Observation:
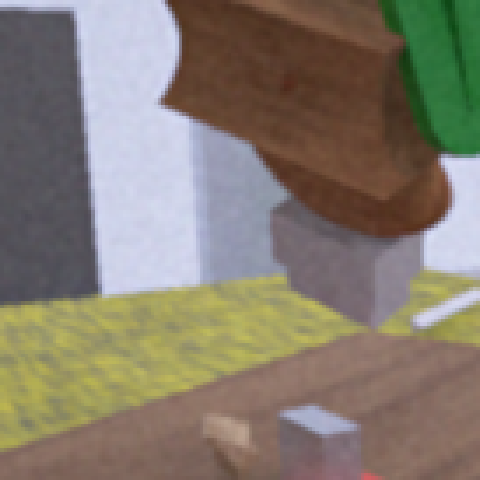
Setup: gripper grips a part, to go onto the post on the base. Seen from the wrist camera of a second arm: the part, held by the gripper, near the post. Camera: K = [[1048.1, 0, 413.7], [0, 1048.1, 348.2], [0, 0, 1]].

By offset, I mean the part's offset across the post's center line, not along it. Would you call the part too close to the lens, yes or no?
No

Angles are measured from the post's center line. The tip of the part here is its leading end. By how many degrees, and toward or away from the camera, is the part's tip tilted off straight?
28.1 degrees, away from the camera.

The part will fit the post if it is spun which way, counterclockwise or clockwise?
clockwise

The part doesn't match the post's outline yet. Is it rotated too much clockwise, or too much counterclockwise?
It's rotated too much counterclockwise.

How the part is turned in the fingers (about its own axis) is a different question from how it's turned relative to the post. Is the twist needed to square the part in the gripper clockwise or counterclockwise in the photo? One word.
clockwise

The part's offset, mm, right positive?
8.4 mm

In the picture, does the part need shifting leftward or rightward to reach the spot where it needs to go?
It needs shifting leftward.

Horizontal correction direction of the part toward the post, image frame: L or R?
L
